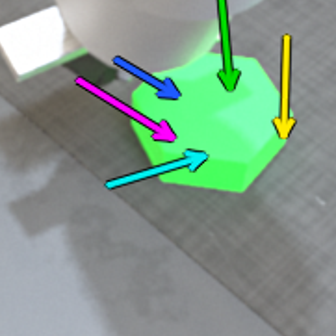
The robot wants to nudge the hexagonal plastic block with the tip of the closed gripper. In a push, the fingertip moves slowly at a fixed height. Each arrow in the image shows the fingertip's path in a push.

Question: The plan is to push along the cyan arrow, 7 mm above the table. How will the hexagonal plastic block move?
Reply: It slides, and turns counterclockwise by about 35° (seen from above).
